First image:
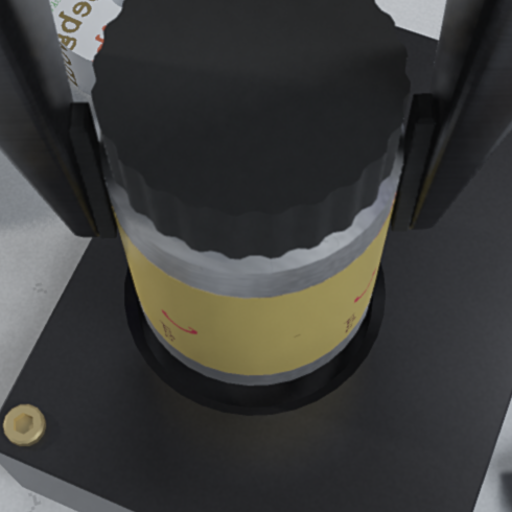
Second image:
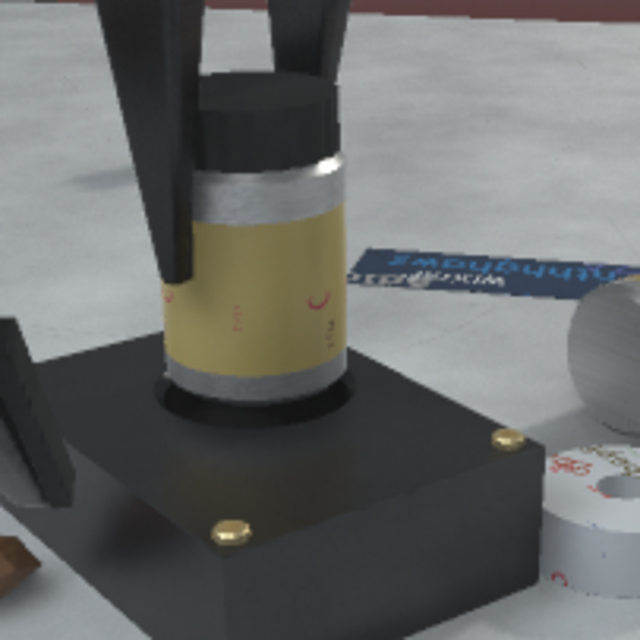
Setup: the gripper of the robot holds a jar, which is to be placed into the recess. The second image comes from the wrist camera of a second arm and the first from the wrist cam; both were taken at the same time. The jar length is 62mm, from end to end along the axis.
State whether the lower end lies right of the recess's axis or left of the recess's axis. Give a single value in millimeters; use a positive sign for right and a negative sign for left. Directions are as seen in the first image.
+0.1
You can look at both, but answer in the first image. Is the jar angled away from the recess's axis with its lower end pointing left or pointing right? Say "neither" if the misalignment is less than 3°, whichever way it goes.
neither
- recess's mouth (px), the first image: [254, 288]
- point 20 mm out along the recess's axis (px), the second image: [252, 300]
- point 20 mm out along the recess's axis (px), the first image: [253, 239]
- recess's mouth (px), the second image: [255, 385]
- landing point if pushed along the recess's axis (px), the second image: [258, 386]
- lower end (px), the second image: [257, 372]
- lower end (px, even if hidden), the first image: [254, 276]
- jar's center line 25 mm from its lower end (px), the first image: [253, 211]
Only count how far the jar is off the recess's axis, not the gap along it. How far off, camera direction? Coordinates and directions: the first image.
0.7 mm too far from the camera.
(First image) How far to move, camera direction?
0.7 mm toward the camera.
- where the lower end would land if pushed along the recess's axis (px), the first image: [255, 284]
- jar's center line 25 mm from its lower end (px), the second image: [253, 264]
